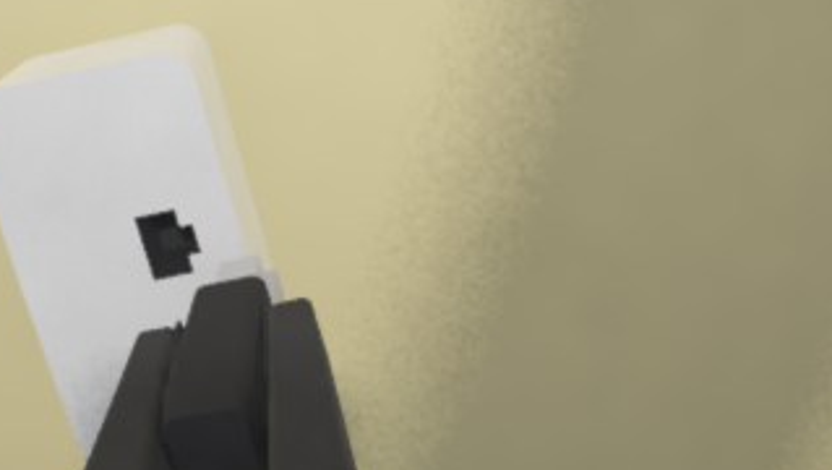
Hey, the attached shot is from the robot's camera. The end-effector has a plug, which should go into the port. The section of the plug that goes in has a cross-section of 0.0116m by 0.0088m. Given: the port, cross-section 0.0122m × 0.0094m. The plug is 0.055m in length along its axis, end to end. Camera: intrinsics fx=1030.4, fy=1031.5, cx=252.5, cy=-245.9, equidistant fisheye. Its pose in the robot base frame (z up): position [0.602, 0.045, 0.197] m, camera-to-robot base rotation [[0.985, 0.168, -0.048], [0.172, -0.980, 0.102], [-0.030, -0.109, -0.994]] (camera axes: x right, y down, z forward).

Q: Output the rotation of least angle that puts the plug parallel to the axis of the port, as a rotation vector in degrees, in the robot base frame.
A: [-1, 2, 0]
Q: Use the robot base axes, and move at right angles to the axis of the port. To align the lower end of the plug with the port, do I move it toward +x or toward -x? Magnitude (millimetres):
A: -x, 15.1 mm
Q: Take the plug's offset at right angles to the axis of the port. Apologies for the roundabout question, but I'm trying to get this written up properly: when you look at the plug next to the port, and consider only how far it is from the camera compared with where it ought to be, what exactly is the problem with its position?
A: It's too far from the camera
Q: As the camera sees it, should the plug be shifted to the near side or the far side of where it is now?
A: the near side
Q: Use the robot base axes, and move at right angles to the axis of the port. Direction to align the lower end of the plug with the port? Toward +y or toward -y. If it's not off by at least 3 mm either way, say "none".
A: +y
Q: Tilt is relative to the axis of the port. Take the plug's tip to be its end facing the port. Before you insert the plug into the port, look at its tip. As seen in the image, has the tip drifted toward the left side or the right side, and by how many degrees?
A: The right side, 2 degrees
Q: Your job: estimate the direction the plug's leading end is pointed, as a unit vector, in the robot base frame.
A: [0.03, 0.02, -1.00]
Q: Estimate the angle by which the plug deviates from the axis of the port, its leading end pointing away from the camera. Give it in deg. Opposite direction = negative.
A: -1
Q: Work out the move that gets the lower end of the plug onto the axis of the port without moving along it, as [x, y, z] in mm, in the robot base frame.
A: [-15.1, 4.3, 0.0]
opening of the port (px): (164, 245)
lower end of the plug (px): (248, 288)
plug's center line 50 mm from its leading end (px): (220, 442)
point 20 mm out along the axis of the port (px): (149, 291)
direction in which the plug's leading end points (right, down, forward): [0.06, 0.10, 0.99]
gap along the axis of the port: 1.9 mm
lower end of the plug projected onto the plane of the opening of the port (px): (248, 283)
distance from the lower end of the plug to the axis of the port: 15.8 mm
